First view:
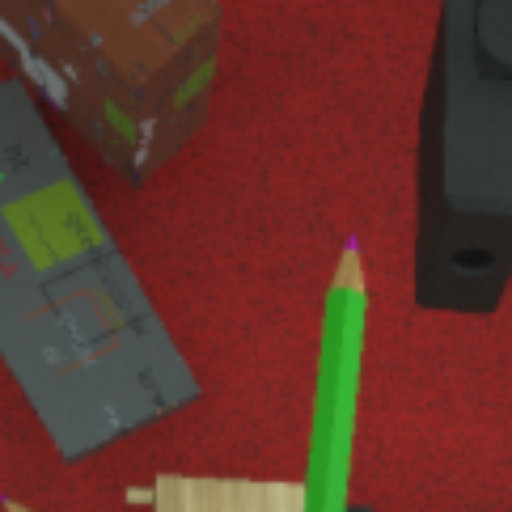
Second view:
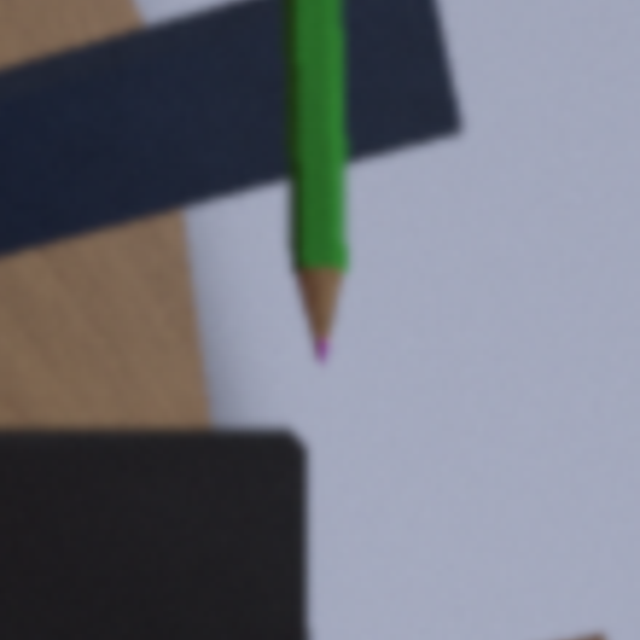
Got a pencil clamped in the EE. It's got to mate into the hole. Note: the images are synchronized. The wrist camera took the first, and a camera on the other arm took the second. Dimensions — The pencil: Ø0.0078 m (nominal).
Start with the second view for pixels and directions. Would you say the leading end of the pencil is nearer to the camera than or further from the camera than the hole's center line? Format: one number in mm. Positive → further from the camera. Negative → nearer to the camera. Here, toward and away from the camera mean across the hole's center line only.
24.1
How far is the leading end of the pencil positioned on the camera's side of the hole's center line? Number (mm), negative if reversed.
-24.1
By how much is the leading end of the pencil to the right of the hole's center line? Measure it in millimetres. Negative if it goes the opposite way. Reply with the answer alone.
23.2
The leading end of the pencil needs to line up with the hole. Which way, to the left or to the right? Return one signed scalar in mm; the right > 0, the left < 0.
-23.2
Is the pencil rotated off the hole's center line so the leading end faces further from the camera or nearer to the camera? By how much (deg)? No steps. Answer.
nearer, 3.6°
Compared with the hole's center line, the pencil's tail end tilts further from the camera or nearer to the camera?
further
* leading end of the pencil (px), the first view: (352, 237)
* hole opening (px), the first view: (472, 262)
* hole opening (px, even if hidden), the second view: (136, 431)
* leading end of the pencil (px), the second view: (321, 363)
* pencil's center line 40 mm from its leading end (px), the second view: (313, 55)
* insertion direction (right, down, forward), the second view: [0.01, 0.99, 0.13]
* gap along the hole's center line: 10.1 mm
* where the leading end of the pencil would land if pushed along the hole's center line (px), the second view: (322, 439)
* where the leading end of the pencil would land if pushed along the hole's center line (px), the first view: (354, 186)
